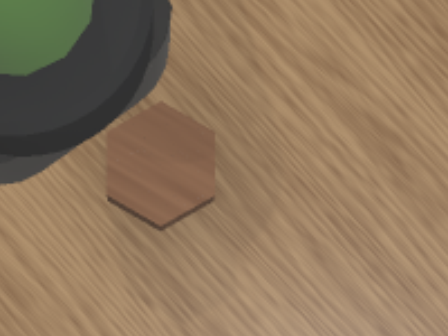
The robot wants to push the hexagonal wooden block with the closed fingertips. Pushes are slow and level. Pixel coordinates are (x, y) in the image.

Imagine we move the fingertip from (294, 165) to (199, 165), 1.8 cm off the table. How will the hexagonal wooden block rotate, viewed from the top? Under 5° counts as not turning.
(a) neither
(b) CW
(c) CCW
a
